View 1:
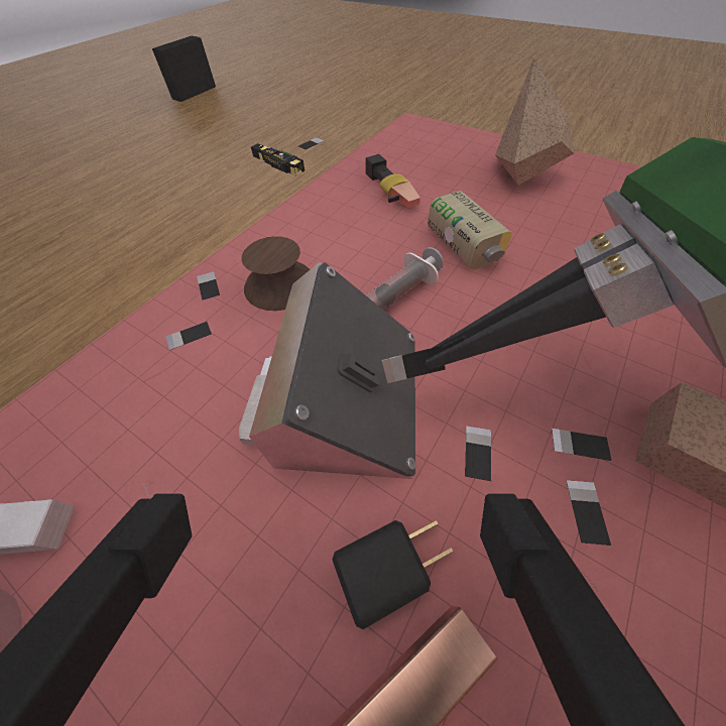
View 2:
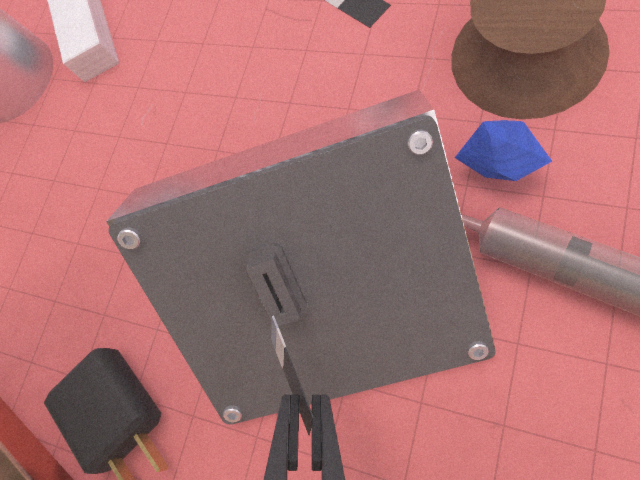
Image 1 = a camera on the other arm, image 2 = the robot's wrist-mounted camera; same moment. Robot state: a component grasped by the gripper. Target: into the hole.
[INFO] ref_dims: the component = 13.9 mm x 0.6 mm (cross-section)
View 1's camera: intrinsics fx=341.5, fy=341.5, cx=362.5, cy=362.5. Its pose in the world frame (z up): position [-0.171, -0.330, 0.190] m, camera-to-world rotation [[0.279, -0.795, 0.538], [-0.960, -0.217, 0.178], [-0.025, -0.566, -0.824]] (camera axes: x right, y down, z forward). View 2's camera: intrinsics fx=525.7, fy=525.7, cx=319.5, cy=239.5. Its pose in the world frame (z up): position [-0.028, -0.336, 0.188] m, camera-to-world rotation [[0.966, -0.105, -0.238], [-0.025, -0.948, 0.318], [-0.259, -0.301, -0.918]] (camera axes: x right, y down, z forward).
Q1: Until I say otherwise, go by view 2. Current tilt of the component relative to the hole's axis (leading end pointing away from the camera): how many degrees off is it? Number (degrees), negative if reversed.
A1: -23
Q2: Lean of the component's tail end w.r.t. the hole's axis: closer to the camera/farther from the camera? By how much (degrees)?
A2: Farther, 23 deg
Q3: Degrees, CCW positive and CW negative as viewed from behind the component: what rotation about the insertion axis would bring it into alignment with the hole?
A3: 20°
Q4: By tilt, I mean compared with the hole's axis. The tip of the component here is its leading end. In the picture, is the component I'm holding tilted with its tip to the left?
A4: Yes
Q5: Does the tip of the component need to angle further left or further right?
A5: Further right
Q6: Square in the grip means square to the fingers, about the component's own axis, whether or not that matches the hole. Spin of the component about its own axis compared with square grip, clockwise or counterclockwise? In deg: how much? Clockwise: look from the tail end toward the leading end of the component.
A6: Clockwise, 4 deg
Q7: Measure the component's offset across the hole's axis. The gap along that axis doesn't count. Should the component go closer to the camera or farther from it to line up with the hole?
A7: Closer
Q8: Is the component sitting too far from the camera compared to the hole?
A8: Yes
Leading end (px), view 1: (384, 371)
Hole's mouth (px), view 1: (365, 369)
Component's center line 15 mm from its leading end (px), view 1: (414, 364)
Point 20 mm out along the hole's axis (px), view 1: (395, 355)
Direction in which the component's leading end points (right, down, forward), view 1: [-0.97, 0.23, 0.08]
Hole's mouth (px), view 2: (273, 294)
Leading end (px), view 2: (272, 327)
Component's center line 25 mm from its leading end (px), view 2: (304, 409)
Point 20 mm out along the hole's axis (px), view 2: (266, 337)
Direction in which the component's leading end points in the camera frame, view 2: [-0.38, -0.75, 0.54]
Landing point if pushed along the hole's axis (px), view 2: (275, 311)
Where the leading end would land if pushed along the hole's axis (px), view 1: (372, 377)
